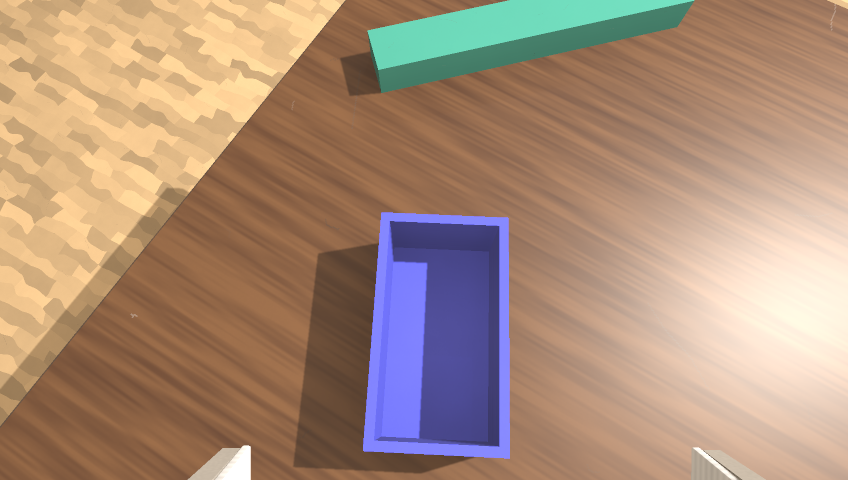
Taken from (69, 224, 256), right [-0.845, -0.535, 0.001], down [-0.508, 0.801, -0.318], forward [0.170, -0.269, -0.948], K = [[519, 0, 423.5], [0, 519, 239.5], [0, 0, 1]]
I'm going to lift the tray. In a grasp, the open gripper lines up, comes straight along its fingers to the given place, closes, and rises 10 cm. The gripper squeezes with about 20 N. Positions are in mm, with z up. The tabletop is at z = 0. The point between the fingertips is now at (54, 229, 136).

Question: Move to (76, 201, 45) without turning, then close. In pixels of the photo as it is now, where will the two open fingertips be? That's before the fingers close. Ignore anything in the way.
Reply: (323, 354) and (555, 355)

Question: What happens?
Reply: The fingers miss it, and close on air.

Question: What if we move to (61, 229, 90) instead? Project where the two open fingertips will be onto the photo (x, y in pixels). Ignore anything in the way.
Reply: (282, 445) and (595, 446)

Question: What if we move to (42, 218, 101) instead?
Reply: (348, 452) and (684, 453)

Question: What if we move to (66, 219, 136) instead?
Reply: (238, 404) and (660, 406)

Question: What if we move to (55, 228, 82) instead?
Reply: (305, 450) and (603, 451)

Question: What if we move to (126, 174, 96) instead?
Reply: (223, 186) and (500, 187)

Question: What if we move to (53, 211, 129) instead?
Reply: (310, 405) and (711, 407)
